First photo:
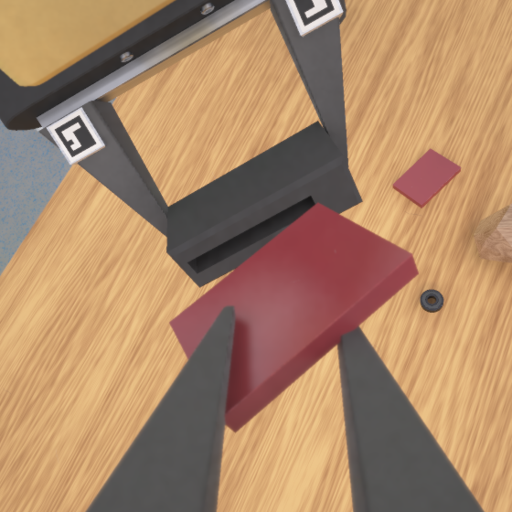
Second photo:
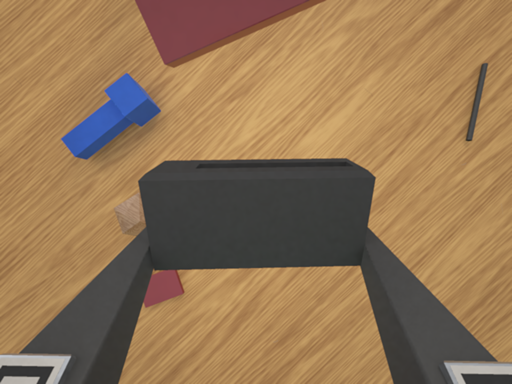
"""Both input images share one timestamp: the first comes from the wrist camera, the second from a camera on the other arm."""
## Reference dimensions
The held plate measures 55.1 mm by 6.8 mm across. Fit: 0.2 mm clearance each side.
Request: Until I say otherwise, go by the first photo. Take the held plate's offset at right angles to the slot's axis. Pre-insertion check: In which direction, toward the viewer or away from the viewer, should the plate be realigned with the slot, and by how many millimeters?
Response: Away from the viewer, 17.4 mm

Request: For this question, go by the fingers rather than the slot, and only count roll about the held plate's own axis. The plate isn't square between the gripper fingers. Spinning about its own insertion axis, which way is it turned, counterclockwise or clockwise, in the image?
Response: counterclockwise

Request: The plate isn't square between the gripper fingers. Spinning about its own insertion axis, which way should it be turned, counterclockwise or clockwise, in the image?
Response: clockwise

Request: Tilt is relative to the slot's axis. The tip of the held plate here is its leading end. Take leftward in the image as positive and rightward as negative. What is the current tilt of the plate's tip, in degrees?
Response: 19°

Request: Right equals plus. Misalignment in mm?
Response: -2.7 mm

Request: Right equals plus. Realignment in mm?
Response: 2.7 mm

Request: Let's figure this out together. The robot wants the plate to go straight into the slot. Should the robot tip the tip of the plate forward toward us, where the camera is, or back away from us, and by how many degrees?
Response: Forward toward us, 8 degrees.
